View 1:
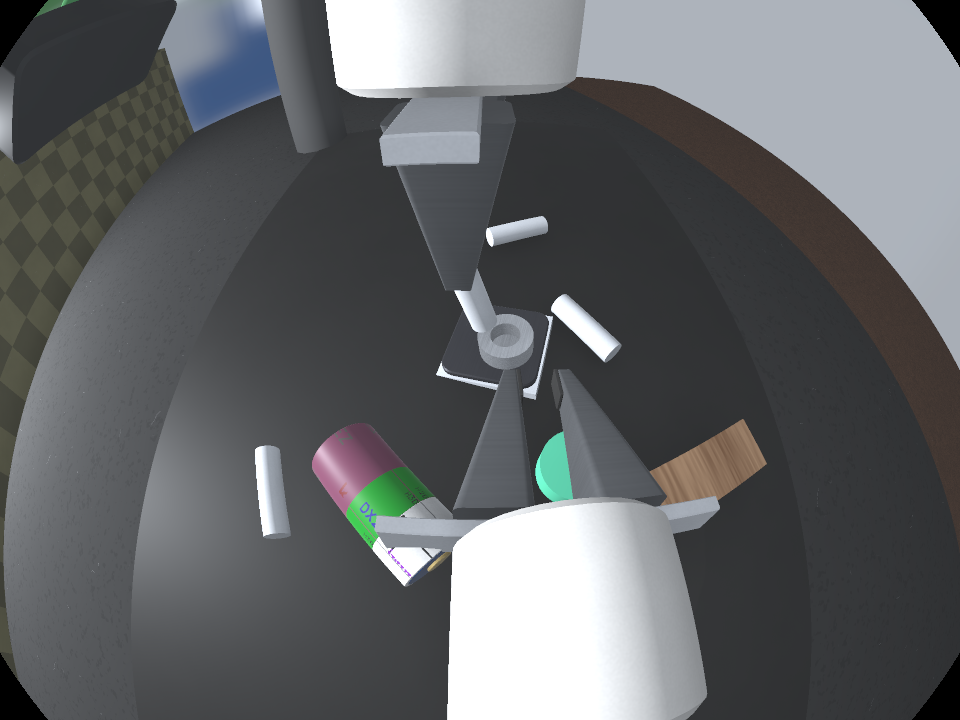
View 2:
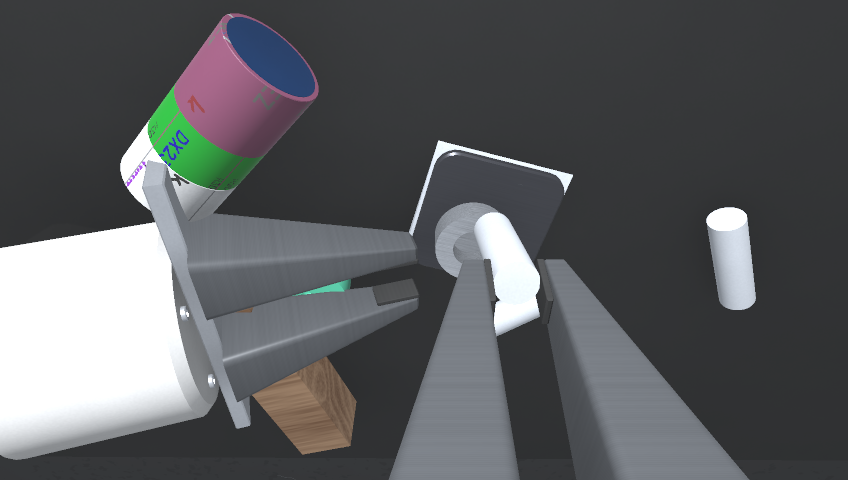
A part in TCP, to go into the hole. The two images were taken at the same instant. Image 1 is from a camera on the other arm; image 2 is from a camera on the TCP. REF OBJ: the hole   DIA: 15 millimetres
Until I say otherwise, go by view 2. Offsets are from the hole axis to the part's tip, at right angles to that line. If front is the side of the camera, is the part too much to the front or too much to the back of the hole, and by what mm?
Too much to the front, 8.7 mm.
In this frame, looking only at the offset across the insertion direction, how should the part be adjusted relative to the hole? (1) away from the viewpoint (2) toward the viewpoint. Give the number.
1
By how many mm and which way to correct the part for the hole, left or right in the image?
7.9 mm left
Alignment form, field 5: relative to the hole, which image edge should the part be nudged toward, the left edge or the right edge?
Left edge
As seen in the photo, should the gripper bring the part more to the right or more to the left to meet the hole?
It should bring it more to the left.
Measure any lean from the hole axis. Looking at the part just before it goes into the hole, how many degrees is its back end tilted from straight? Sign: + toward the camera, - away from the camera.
+11°
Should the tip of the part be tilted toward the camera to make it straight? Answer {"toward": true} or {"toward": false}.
{"toward": true}
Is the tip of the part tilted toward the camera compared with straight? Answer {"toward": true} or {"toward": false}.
{"toward": false}
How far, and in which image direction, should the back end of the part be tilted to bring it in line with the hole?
4° to the left
